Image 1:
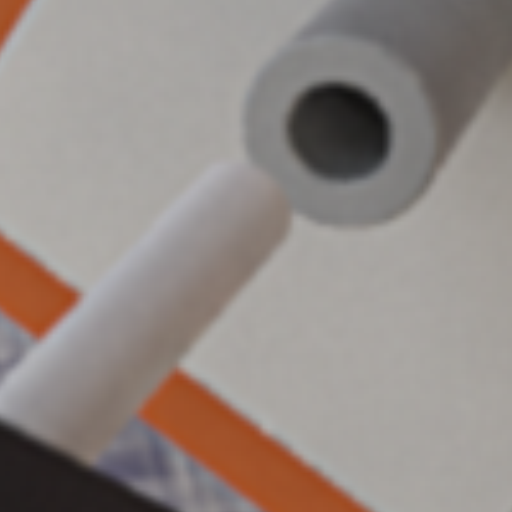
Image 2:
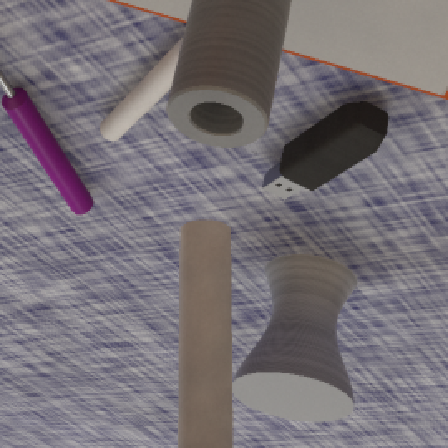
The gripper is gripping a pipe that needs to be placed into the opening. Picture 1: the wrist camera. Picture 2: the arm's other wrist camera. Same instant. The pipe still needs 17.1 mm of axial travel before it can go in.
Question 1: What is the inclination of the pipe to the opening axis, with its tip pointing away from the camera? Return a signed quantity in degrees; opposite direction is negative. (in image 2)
-3
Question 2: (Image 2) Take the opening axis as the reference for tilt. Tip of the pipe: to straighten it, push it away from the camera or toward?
Away
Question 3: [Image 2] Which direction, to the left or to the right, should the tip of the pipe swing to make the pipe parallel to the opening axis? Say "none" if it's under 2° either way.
right
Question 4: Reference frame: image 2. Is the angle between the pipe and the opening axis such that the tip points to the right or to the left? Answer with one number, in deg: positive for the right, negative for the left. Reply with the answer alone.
-11
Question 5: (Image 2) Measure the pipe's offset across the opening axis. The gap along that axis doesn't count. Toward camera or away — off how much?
2.2 mm away from the camera.
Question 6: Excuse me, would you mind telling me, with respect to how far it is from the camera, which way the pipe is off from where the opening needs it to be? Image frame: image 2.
Too far from the camera
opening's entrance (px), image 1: (338, 133)
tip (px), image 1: (242, 208)
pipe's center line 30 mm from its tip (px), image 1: (48, 420)
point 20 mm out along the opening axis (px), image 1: (270, 216)
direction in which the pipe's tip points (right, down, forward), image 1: [0.54, -0.31, 0.78]
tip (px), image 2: (205, 230)
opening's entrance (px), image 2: (216, 119)
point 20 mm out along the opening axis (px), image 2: (190, 238)
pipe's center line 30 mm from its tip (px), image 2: (205, 443)
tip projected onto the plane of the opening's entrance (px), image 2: (226, 130)
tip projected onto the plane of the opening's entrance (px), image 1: (302, 138)
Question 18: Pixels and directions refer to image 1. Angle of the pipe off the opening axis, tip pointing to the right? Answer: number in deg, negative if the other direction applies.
7
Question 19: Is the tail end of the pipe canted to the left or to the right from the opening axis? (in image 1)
left
